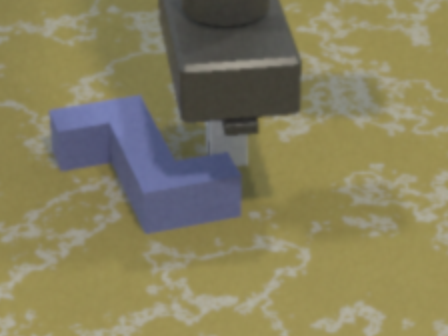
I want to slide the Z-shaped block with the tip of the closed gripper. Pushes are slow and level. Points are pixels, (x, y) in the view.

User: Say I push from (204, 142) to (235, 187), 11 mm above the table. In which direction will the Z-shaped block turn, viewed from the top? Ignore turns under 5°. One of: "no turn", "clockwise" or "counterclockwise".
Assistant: clockwise
